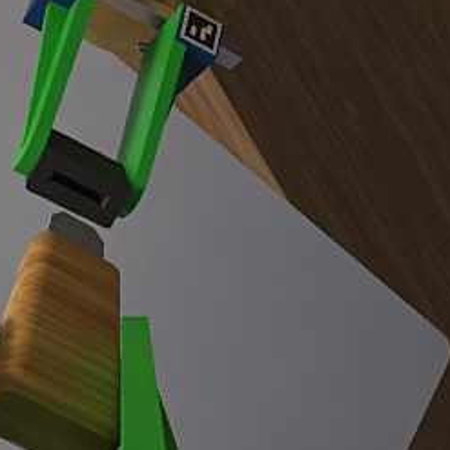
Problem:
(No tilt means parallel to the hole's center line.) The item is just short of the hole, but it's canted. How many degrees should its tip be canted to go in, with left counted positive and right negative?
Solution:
+5.2°
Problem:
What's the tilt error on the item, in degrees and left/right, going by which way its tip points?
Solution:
5.2° right
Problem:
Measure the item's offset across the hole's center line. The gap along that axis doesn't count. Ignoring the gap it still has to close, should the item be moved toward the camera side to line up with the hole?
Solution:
Yes
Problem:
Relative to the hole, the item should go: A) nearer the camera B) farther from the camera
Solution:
A
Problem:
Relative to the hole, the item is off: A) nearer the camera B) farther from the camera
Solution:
B
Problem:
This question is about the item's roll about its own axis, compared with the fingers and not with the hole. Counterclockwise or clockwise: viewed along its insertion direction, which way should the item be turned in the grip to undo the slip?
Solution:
It should be turned counterclockwise in the grip.
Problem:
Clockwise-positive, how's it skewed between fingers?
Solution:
+30.3°
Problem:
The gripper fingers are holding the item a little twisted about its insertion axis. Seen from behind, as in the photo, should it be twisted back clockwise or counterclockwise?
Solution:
Counterclockwise
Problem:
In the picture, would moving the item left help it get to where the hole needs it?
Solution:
No
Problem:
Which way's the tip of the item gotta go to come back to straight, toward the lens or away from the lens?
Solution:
Toward
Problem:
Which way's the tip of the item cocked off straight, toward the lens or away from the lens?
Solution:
Away
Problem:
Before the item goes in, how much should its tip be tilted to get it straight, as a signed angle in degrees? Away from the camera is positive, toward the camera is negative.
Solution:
-4.2°
